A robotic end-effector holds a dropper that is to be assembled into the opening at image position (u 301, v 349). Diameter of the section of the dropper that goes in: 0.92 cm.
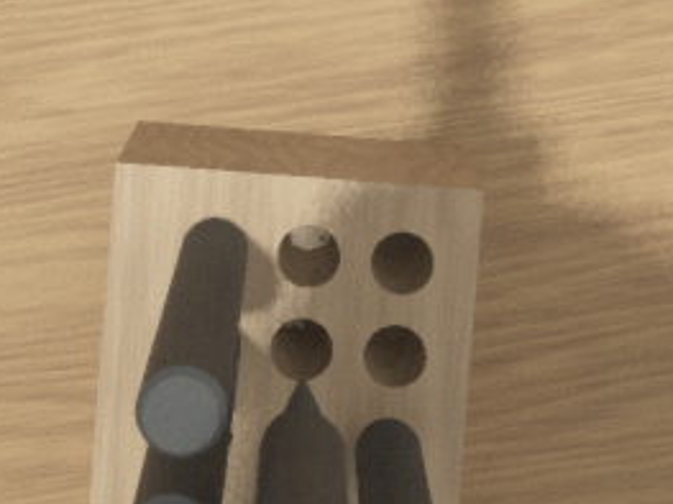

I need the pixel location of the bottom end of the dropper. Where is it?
[302, 385]
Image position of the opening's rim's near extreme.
[301, 318]
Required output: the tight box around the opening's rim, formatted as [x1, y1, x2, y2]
[269, 318, 333, 381]
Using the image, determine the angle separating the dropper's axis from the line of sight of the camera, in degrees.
22 degrees
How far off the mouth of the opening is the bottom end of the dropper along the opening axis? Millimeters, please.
31 mm
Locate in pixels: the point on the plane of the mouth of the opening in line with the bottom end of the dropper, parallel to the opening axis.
[302, 311]
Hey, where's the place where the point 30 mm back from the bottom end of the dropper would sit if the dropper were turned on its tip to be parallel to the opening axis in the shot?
[302, 484]
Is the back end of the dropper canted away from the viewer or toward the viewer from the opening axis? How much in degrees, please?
Toward, 1 degree
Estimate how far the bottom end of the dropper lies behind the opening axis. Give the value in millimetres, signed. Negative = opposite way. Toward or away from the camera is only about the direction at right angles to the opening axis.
-7
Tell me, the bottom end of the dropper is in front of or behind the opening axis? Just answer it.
In front
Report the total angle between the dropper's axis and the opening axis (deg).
1 degree
